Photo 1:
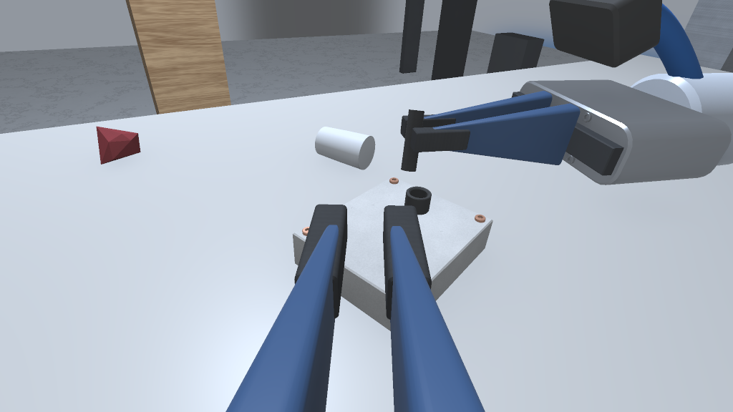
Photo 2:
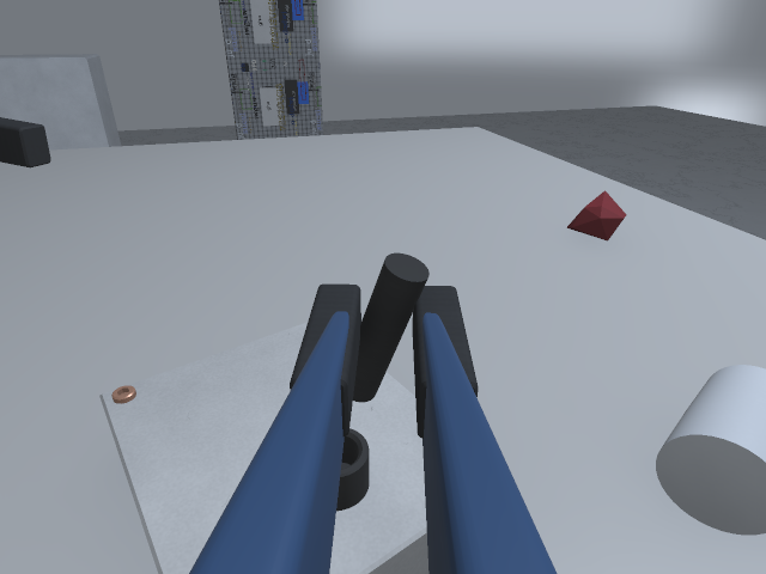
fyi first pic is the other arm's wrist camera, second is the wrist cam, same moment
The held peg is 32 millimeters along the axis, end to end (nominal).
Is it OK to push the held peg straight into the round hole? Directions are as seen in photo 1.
No. Swing the held peg's upper end 19° toward the camera, pivoting on its tip. Shift the held peg 7.3 mm right and 2.0 mm toward the camera. Then slide it straight in.
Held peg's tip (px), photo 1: [408, 170]
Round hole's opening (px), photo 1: [418, 192]
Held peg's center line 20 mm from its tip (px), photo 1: [413, 133]
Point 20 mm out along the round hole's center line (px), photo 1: [423, 160]
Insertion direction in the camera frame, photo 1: [-0.04, 0.83, 0.55]
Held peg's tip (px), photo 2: [358, 386]
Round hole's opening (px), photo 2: [335, 449]
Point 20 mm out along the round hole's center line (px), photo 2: [331, 373]
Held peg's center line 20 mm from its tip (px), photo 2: [386, 316]
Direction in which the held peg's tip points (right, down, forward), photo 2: [-0.30, 0.77, 0.56]
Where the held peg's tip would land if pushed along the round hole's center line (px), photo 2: [359, 429]
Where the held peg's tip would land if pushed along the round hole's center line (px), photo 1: [406, 189]
